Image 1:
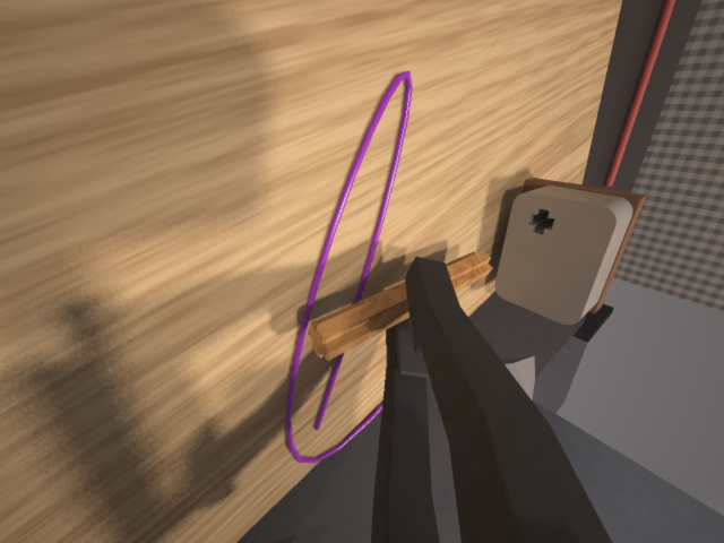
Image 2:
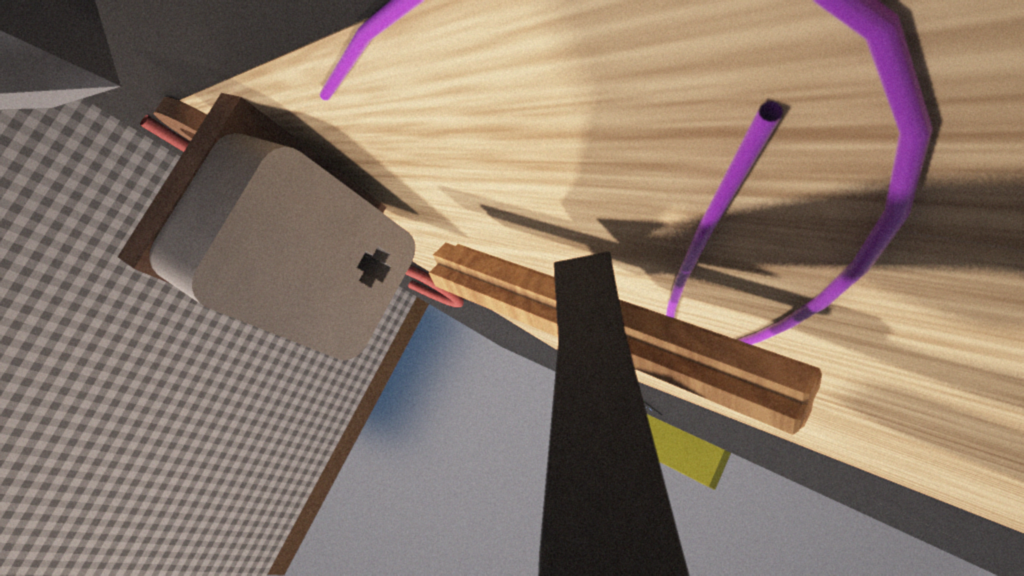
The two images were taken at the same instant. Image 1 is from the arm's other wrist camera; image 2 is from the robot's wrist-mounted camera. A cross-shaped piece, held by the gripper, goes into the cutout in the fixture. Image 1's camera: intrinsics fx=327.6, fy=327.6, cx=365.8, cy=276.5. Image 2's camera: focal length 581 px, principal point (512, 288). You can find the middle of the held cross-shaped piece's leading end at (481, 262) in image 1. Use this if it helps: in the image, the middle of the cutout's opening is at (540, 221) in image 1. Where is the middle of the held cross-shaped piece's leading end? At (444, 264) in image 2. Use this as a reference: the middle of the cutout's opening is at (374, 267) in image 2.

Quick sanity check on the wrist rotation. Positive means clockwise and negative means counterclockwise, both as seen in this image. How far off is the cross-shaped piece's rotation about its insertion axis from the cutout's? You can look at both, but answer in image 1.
23°
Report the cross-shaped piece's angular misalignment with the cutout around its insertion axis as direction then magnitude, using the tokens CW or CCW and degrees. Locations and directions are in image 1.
CW 23
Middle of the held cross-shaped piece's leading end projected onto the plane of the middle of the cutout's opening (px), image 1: (520, 243)
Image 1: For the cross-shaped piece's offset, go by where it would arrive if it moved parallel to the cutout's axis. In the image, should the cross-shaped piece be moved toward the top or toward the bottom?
Top
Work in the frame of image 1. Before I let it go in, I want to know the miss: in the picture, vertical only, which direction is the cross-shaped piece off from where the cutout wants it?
Down
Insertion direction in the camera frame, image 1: [0.75, -0.29, 0.59]
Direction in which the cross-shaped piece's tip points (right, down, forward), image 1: [0.76, -0.29, 0.58]
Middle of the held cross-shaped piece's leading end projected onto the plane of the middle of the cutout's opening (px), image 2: (355, 229)
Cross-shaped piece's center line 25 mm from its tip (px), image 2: (518, 292)
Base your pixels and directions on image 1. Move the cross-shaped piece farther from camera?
No
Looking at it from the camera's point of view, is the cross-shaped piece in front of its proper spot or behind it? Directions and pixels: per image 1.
behind
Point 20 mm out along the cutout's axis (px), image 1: (521, 230)
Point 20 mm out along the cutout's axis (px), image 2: (417, 285)
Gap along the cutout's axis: 38 mm
